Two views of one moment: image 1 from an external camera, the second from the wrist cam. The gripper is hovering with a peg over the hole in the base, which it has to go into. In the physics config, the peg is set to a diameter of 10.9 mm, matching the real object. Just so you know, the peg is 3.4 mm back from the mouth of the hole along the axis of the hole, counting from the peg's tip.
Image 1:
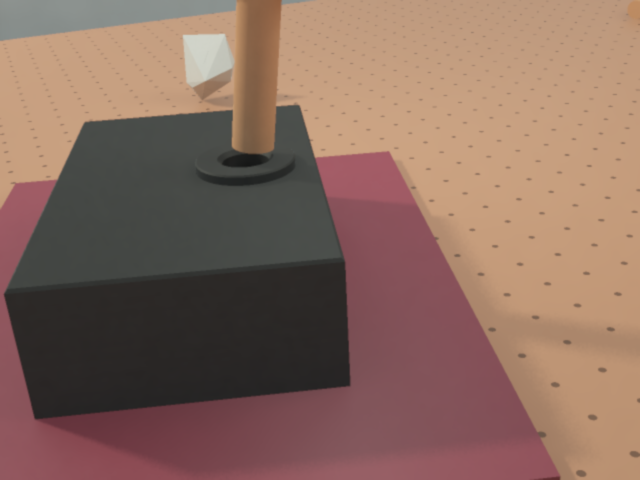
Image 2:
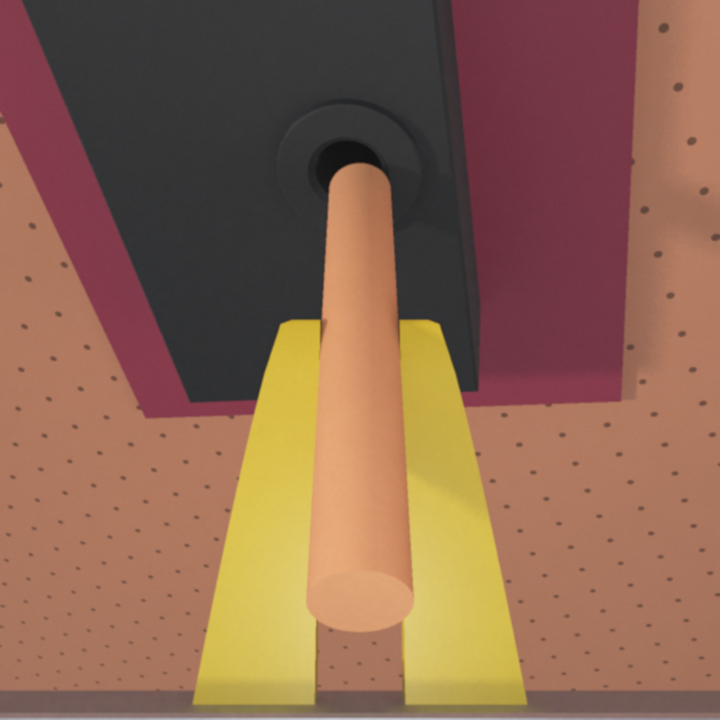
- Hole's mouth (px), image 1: x=245, y=157
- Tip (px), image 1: x=253, y=146
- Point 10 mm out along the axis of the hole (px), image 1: x=241, y=121
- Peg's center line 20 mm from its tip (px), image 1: x=256, y=70
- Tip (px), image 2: x=360, y=191
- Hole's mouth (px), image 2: x=348, y=175
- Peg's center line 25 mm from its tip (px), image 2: x=360, y=271
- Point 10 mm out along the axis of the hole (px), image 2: x=340, y=203
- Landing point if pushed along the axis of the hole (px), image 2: x=362, y=181
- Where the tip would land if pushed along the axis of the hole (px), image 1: x=254, y=158

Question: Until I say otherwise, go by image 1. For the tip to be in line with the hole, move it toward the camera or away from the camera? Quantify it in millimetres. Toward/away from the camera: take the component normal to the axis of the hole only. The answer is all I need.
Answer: 1.6 mm away

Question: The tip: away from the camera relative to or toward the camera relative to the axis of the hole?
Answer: Toward

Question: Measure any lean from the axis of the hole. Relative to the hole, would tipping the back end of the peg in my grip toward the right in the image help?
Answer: No

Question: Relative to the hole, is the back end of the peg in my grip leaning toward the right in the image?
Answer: Yes

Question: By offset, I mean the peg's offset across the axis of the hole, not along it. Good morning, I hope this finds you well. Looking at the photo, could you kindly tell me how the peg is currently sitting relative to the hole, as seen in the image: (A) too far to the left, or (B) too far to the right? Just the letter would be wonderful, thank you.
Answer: B
